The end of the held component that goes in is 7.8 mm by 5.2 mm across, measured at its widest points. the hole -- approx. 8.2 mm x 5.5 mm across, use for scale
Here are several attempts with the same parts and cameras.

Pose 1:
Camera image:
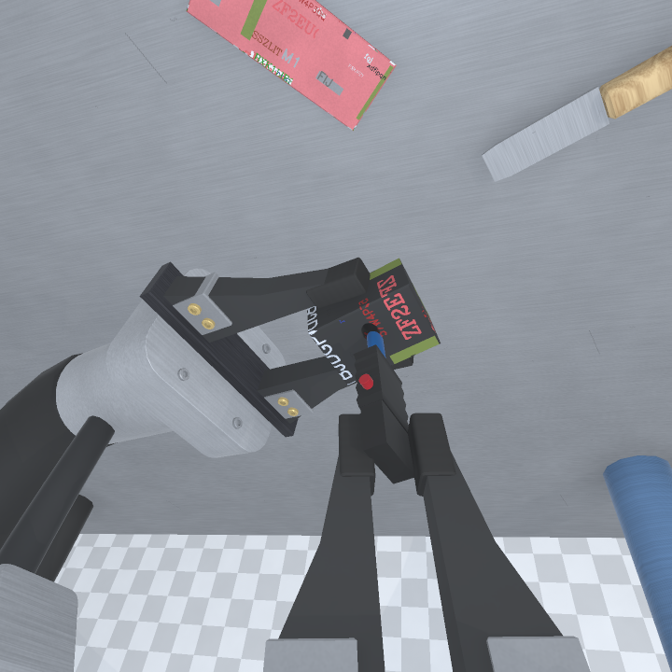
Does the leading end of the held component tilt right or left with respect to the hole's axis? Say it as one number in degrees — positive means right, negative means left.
4
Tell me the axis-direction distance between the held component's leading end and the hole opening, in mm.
0

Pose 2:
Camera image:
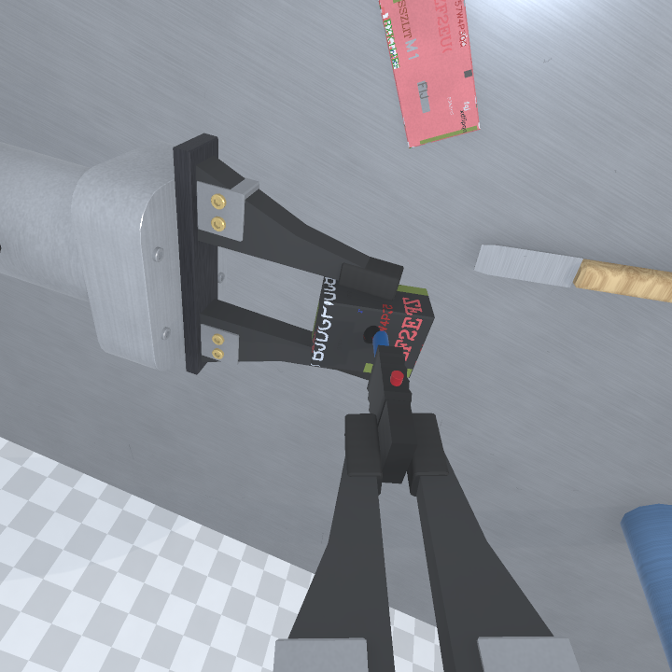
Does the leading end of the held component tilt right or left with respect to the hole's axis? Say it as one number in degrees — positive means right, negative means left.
0
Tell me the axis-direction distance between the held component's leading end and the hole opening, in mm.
0
